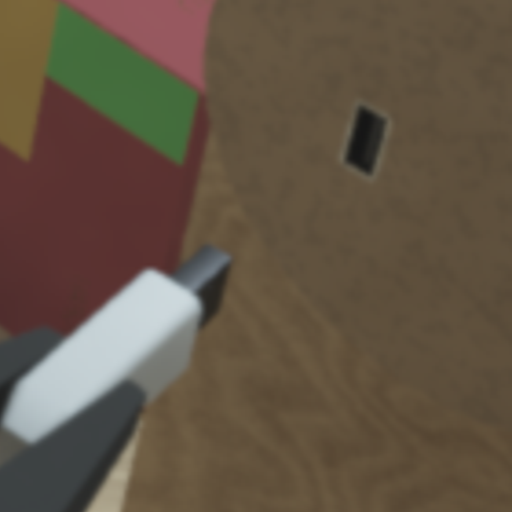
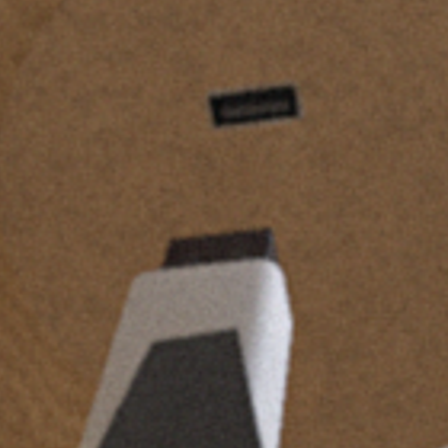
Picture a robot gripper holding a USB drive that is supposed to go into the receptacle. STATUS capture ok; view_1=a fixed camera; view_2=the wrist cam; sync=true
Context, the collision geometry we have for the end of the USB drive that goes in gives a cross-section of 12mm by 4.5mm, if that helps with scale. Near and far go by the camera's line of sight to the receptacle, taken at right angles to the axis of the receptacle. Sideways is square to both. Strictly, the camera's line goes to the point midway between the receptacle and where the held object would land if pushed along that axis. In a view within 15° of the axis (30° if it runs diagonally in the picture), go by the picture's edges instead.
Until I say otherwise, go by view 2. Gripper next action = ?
It's lined up and straight, so slide it straight in.
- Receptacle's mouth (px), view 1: [365, 140]
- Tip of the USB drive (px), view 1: [213, 277]
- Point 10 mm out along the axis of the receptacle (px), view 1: [330, 172]
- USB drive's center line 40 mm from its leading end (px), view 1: [53, 420]
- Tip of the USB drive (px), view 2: [223, 248]
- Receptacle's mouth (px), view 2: [253, 106]
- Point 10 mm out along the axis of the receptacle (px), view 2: [248, 134]
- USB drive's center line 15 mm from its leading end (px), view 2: [208, 319]
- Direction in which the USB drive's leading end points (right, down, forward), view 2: [0.08, -0.55, 0.83]
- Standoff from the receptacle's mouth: 41.7 mm
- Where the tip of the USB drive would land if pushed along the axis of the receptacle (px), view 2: [253, 107]
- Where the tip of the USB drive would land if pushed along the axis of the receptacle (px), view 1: [366, 142]
